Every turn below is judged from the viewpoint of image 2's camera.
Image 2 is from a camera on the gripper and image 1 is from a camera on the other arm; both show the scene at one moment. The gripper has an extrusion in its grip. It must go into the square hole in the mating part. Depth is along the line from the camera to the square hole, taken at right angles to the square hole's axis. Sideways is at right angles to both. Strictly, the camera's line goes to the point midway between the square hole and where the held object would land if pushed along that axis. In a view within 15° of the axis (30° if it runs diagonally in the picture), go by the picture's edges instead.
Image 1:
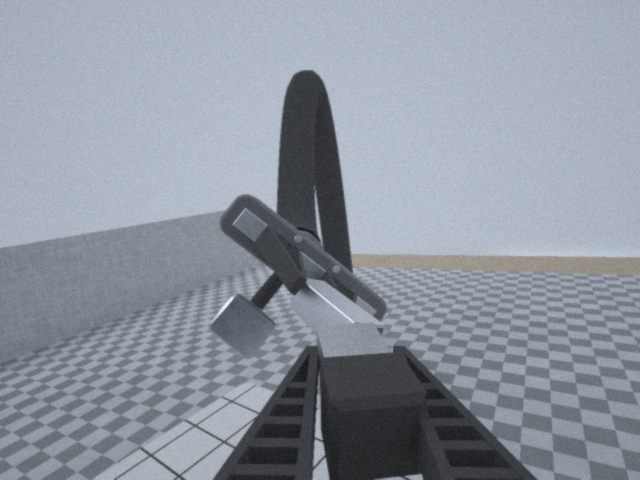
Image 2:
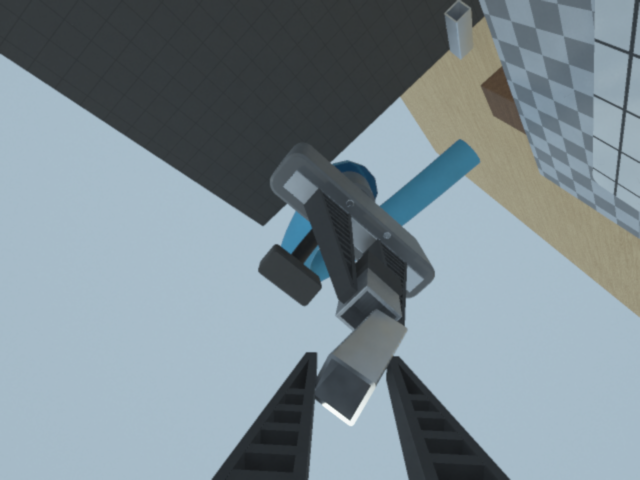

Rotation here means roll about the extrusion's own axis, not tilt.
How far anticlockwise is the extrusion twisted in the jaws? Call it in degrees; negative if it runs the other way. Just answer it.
-25
